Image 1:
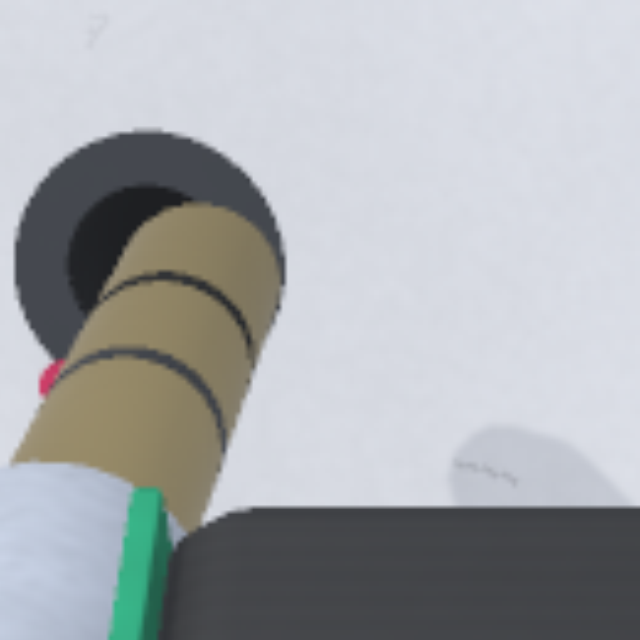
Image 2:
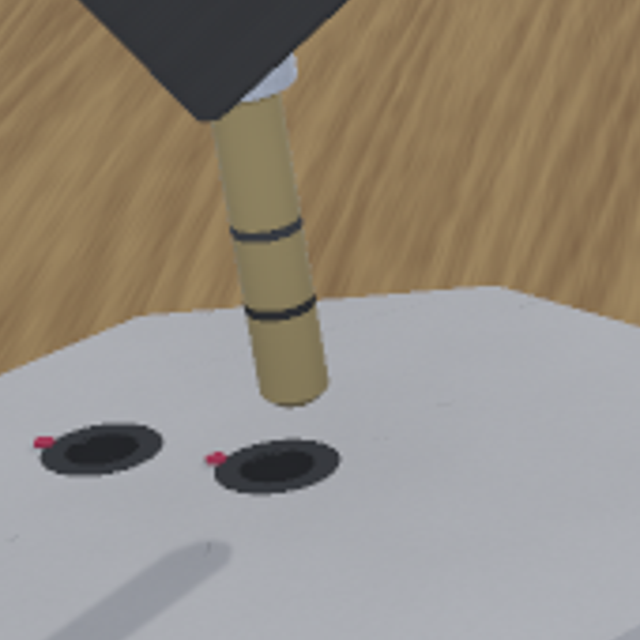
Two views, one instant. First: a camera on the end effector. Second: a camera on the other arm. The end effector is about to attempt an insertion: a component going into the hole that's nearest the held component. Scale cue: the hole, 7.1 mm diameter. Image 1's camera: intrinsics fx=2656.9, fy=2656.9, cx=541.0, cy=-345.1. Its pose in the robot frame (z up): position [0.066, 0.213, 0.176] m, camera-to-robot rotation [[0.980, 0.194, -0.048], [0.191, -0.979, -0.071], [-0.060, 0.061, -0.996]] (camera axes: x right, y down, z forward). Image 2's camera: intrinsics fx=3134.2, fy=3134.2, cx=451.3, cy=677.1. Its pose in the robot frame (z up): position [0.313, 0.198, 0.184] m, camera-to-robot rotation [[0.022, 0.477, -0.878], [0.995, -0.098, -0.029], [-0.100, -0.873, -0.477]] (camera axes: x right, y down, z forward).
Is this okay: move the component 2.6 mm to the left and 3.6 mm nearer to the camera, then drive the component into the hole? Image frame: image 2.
No. That move goes the wrong way. Swing the component's rear end 3° further from the camera, pivoting on its tip. Shift the component 2.6 mm to the left and 3.6 mm further from the camera. Then guide it straight in.

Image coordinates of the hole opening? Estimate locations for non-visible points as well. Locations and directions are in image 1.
[149, 266]

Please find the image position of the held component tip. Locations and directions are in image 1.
[203, 274]

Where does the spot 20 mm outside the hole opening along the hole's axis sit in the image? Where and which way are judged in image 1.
[31, 430]

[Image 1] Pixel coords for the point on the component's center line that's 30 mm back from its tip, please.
[48, 625]

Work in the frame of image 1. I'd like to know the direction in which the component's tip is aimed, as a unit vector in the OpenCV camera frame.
[0.02, -0.10, 0.99]

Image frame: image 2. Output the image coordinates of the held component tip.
[296, 396]

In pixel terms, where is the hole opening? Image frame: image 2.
[277, 466]

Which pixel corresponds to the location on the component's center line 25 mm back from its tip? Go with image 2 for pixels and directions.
[250, 137]

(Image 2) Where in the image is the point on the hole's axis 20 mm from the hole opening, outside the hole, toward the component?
[248, 264]

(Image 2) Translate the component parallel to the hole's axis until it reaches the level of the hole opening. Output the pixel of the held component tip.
[307, 479]

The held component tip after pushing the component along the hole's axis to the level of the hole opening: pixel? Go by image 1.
[239, 218]

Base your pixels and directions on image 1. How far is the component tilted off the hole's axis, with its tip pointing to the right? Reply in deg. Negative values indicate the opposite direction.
-2

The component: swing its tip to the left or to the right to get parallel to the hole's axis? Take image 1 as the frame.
Right
